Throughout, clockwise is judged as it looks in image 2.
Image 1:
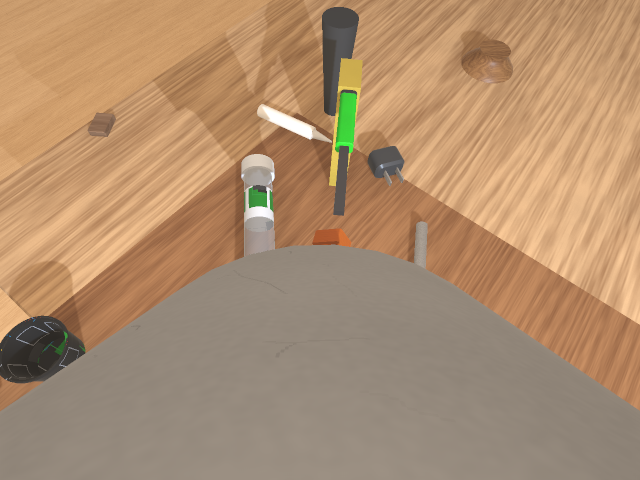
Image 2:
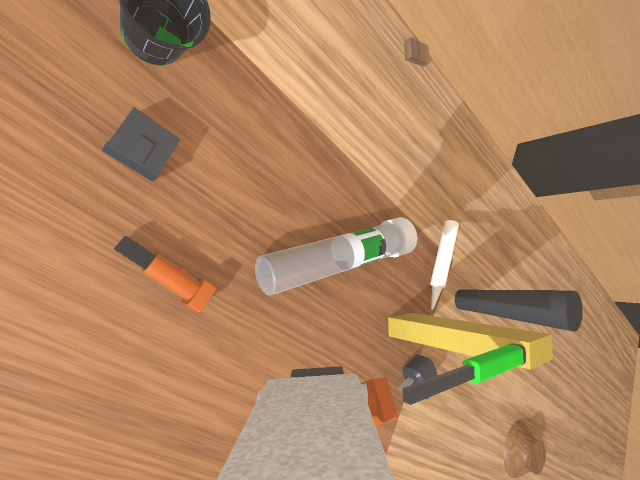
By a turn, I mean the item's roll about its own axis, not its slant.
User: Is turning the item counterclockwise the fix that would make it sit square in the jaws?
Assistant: No
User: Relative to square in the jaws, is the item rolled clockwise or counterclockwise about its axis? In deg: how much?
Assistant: Counterclockwise, 30.0°
